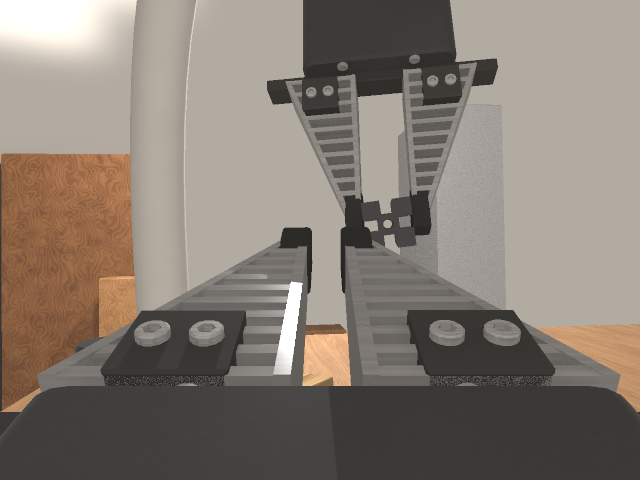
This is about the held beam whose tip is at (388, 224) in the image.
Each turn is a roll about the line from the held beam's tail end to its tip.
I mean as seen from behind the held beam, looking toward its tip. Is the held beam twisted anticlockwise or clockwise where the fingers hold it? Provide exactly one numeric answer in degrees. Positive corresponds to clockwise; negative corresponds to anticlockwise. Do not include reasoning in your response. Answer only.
4
